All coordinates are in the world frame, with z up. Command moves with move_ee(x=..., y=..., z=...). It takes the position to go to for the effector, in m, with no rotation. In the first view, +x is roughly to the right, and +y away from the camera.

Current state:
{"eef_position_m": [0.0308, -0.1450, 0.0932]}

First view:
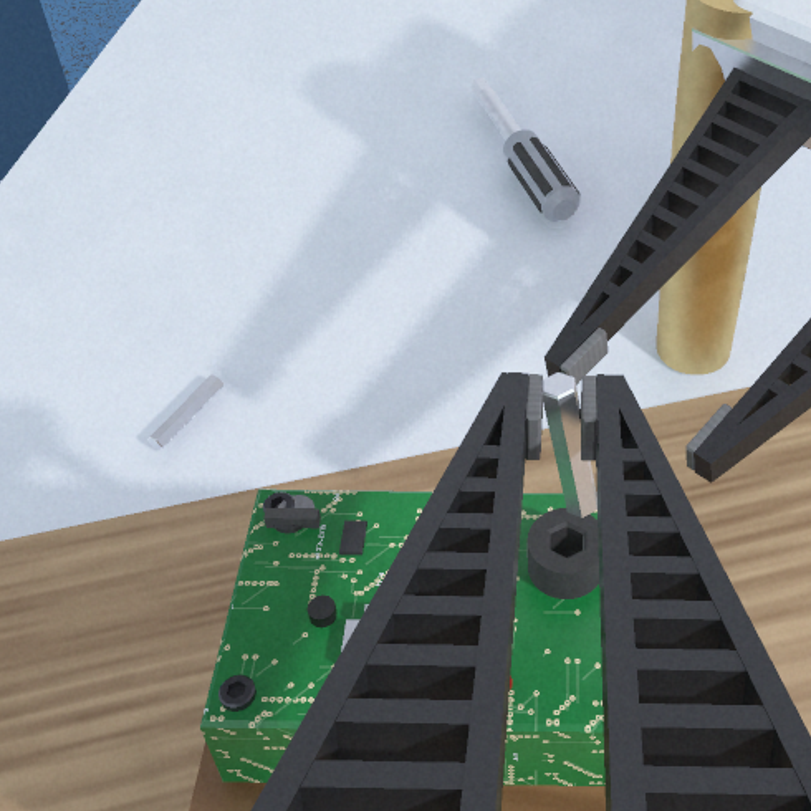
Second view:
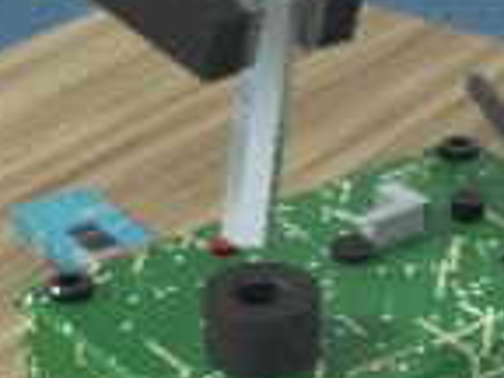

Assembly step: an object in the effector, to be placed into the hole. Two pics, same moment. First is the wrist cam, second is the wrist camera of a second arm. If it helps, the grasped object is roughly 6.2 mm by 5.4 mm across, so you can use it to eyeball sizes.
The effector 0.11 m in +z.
move_ee(x=0.0308, y=-0.1450, z=0.2032)
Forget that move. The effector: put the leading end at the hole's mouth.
move_ee(x=0.0281, y=-0.1466, z=0.0847)
